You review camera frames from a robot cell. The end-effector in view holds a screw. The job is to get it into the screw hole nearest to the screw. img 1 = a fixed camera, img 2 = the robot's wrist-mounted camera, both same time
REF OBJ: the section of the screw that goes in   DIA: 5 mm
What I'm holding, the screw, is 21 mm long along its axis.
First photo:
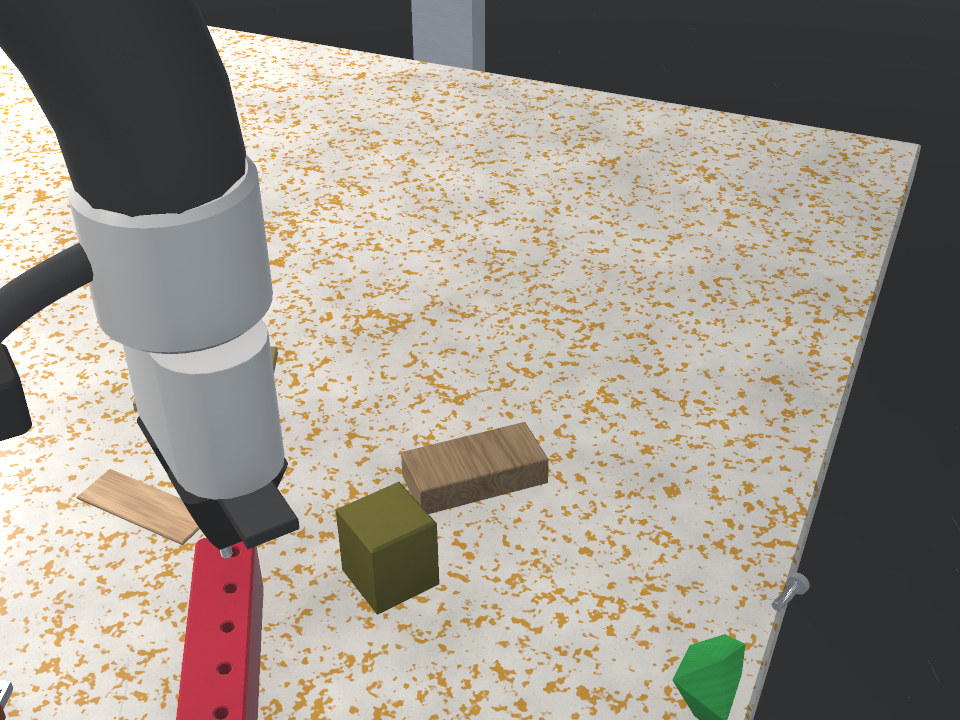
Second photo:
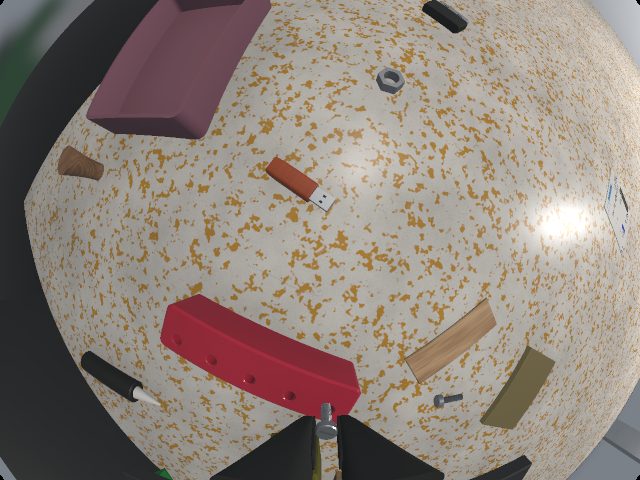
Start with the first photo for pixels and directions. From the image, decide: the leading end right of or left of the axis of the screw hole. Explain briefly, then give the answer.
Leading end at [226, 554], screw hole at [233, 551]
Gap along the axis ≈ 1.2 mm
Pushed straight in, it lands at [227, 556]
Its miss has a component of 7.1 px left
Scale that way ≈ 2.36 px/mm
Offset = 7.1 / 2.36 = 3.0 mm
Answer: Left
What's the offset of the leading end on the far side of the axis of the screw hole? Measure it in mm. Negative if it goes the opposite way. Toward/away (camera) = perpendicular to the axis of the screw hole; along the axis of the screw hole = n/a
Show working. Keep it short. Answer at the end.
The first photo: leading end at [226, 554], screw hole at [233, 551]
The second photo: leading end at [326, 406], screw hole at [328, 409]
Let g be the gap along the axis, d the offset away from the first photo's camera, and s the offset to the right in the first photo
s ≈ -3.0 mm
In the first photo it looks -0.7 mm out along the axis: 0.71 g + 0.7 d = -0.7
In the second photo it looks -1.3 mm across the axis (right is positive): 0.97 d - 0.26 s = -1.3
Solving: g = 1.1 mm, d = -2.1 mm
Answer: -2.1
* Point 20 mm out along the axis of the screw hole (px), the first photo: [227, 518]
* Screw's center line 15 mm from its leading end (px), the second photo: [326, 424]
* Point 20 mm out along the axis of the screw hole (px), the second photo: [329, 435]
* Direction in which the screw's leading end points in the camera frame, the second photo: [0.01, 0.03, 1.00]
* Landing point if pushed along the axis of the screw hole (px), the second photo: [326, 404]
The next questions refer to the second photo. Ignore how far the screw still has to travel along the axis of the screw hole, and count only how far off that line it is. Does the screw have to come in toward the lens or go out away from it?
out
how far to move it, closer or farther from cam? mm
farther, 3.4 mm
